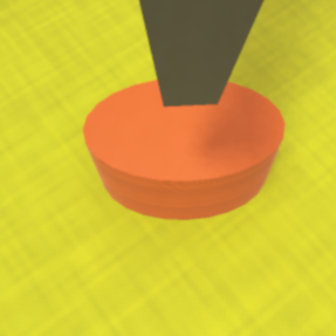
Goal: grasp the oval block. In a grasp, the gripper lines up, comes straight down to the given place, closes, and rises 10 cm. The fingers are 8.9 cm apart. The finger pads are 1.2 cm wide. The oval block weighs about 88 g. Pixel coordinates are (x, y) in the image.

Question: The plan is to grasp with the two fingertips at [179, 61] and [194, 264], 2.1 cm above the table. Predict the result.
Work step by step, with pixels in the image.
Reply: Way in: clear.
The fingers overlap it by 2.1 cm from their tips.
Width at the pads: 4.1 cm
Once gripped, the pads press on it head-on.
Weight: about 88 g
Center of mass: [184, 152], 0.1 cm horizontally from the middle of where it's gripped
The pads can hold that.
Answer: It's held firmly, and lifts cleanly.
